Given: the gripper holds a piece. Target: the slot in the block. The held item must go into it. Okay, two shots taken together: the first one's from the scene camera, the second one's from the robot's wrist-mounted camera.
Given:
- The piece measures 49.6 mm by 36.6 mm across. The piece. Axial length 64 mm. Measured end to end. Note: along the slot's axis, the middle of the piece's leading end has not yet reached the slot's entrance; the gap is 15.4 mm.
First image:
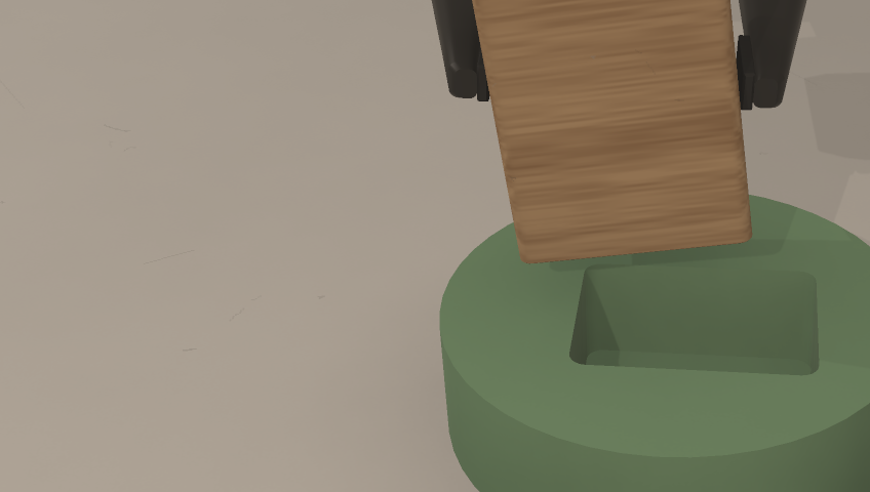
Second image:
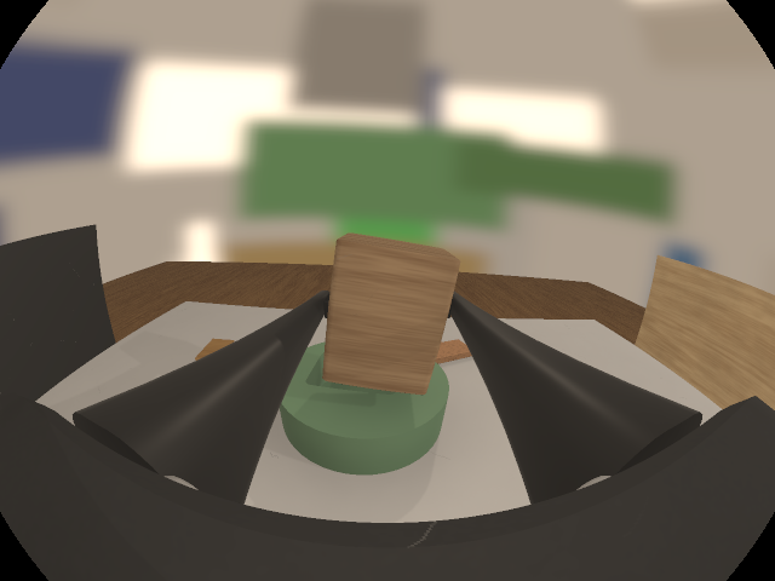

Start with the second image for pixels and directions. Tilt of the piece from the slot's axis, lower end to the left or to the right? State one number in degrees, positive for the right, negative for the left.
-6

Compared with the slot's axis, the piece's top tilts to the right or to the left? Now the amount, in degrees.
right, 6°
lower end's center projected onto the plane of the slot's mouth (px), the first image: [635, 267]
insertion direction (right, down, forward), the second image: [-0.06, 0.96, 0.28]

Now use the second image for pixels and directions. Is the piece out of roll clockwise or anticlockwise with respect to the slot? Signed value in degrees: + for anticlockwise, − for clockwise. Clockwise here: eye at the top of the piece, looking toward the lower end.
+4

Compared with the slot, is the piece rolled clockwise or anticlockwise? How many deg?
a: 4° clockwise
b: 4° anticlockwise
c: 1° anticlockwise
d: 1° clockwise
b
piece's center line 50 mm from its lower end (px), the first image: [606, 3]
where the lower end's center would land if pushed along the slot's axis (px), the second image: [374, 392]
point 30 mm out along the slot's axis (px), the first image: [697, 197]
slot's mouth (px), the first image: [695, 316]
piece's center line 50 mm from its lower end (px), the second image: [392, 274]
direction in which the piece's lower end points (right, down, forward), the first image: [0.18, 0.84, 0.52]
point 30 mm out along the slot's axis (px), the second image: [355, 326]
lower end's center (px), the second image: [375, 368]
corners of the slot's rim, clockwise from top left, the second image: [322, 352], [398, 359], [395, 395], [303, 383]
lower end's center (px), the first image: [634, 209]

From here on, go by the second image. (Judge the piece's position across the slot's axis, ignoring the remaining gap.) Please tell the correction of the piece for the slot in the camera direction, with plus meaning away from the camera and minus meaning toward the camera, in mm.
+20.0 mm

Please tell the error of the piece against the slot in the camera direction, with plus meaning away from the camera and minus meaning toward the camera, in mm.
-20.0 mm
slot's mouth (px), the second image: [354, 371]

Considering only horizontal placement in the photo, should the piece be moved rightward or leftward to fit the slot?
It should be moved leftward.
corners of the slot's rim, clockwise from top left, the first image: [585, 263], [816, 271], [819, 376], [567, 363]
